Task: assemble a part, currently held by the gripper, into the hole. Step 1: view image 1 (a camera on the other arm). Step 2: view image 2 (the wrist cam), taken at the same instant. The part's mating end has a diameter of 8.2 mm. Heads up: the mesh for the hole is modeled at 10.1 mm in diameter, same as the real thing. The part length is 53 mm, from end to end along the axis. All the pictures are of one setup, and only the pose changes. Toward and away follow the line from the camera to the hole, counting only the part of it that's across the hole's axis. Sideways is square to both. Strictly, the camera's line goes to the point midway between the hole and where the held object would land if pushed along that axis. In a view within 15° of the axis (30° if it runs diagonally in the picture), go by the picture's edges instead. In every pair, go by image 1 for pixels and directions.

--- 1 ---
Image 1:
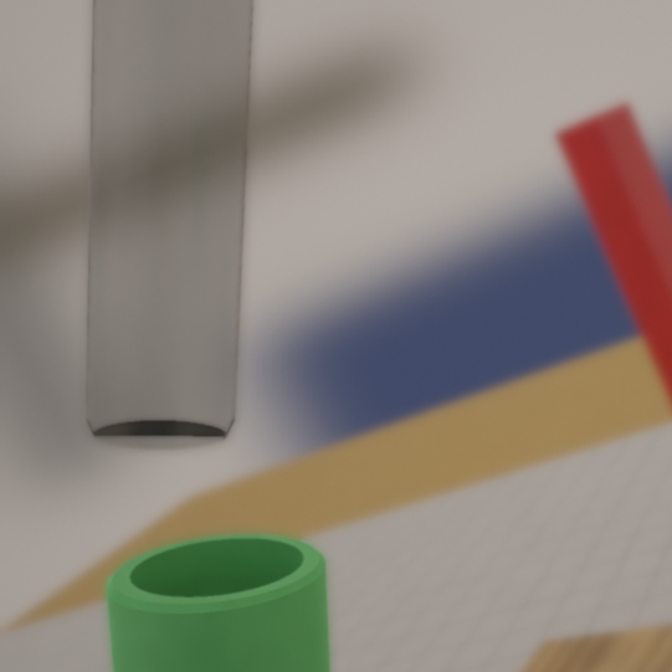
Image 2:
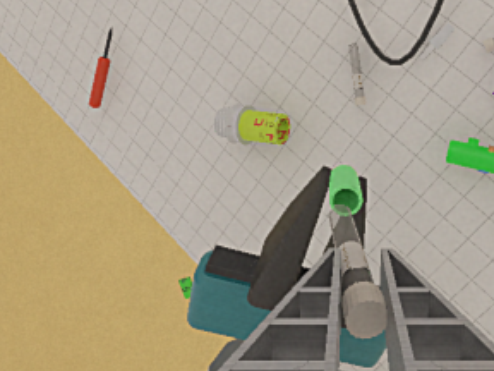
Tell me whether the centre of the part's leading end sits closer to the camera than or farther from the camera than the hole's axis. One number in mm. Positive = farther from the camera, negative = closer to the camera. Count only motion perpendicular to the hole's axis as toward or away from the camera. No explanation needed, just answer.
-0.9
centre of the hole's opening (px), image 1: (219, 565)
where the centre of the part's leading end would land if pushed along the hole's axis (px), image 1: (171, 576)

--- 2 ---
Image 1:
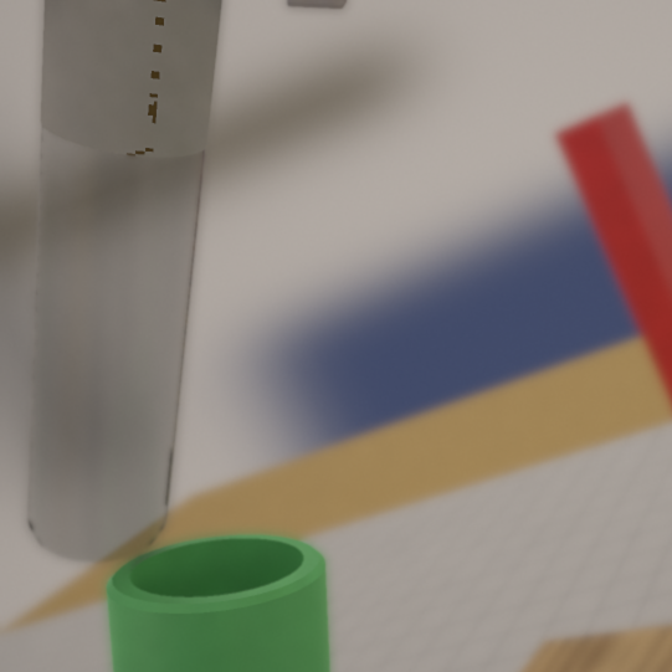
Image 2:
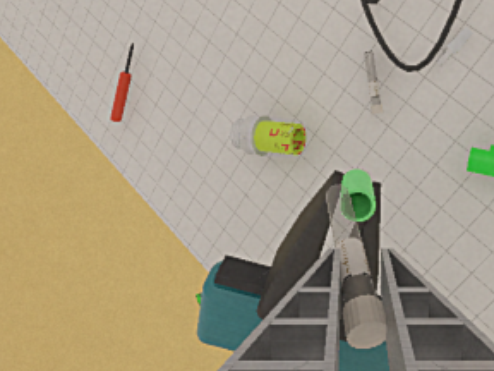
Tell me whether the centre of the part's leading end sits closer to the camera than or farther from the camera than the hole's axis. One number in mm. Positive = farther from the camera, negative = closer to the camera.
6.0
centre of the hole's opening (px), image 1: (219, 565)
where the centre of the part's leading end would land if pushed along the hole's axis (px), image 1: (100, 549)
